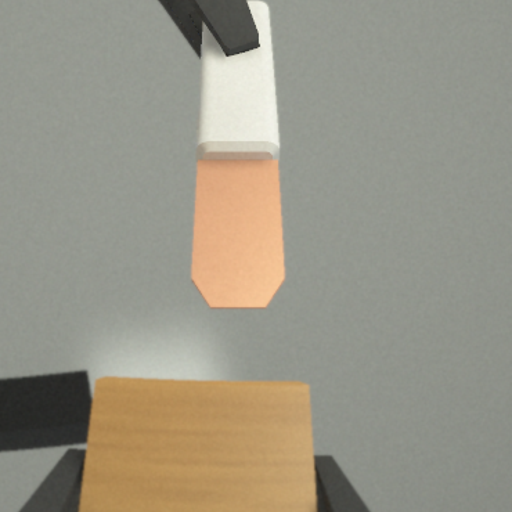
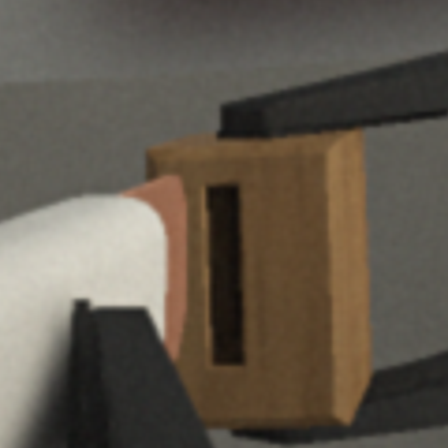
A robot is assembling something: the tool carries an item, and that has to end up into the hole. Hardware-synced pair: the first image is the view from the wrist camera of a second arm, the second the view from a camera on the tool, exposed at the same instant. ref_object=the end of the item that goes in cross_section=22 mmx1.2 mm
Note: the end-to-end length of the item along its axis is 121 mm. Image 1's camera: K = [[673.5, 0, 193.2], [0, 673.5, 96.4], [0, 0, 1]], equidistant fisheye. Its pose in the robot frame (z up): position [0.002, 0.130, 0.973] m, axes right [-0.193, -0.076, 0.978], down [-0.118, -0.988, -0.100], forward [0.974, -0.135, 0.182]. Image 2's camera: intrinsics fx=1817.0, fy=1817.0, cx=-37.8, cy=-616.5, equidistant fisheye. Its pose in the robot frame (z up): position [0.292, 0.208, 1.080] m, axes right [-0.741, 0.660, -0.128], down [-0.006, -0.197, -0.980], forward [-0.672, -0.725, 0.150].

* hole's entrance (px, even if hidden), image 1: (210, 410)
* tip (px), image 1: (237, 308)
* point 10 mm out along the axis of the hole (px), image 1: (211, 368)
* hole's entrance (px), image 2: (224, 276)
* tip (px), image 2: (184, 258)
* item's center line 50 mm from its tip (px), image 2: (99, 316)
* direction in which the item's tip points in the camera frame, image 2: [0.27, 0.35, 0.90]
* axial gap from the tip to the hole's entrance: 26.2 mm
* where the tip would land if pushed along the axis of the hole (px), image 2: (219, 235)
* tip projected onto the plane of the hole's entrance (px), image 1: (238, 411)
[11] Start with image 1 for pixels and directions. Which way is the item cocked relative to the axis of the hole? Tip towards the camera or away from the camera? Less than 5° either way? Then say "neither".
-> neither
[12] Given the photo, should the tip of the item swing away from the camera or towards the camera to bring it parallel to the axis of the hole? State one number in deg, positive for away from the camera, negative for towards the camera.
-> -1
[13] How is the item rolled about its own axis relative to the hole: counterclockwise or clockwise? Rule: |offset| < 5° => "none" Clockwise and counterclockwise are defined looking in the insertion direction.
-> none
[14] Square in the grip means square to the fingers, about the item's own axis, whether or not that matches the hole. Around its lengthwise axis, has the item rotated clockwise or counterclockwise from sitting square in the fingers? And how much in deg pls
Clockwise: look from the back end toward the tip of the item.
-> 0°
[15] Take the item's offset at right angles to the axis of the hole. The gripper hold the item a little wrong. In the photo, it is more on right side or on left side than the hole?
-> Right side
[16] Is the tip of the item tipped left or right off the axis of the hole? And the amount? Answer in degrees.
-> left, 1°
